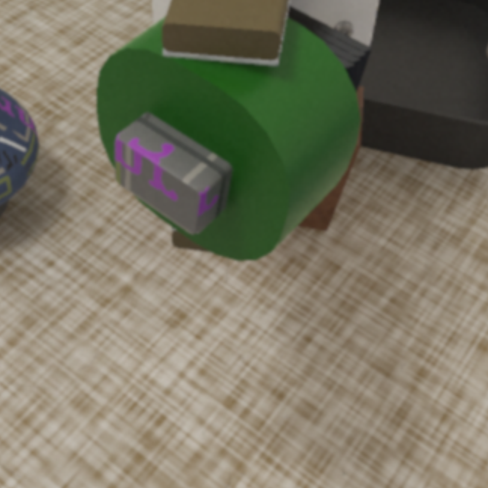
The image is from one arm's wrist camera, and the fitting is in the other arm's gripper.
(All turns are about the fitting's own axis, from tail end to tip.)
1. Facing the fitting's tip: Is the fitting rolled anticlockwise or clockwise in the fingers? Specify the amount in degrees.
Clockwise, 6.6°
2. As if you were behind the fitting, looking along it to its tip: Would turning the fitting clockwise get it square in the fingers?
Yes
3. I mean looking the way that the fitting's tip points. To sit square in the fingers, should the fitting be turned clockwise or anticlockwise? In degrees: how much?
Clockwise, 6.6°
